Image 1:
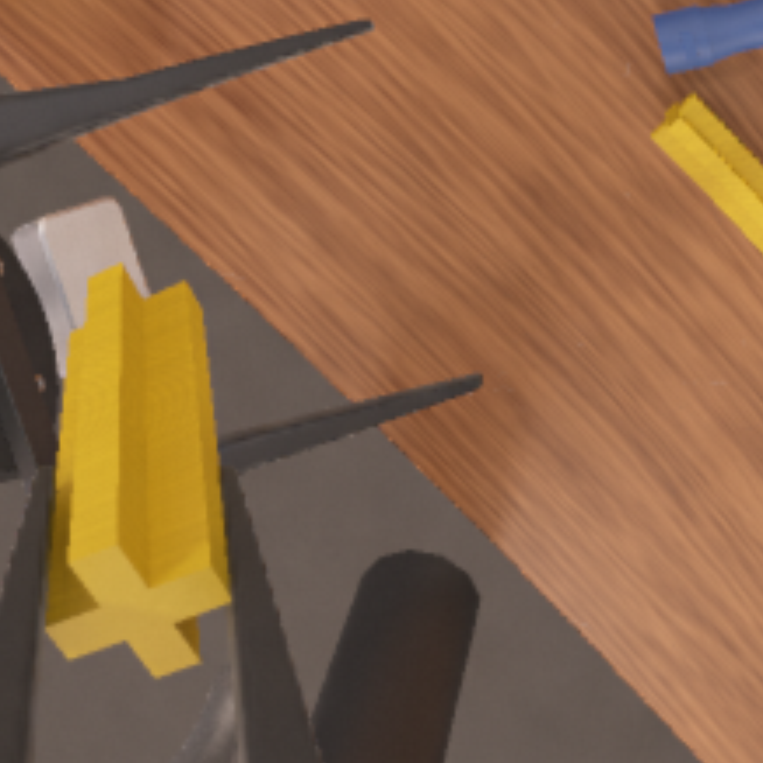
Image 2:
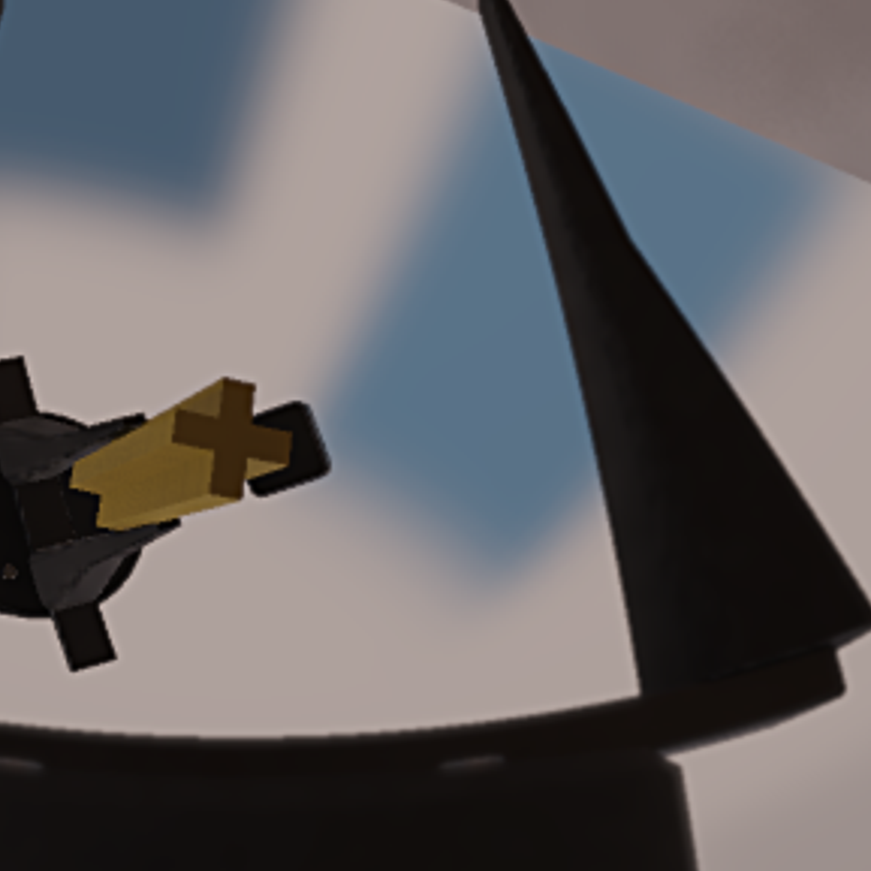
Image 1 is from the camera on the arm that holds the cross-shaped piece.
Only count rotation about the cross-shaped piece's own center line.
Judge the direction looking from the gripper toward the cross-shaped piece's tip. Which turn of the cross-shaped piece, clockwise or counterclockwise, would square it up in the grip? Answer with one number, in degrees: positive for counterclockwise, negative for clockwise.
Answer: -27
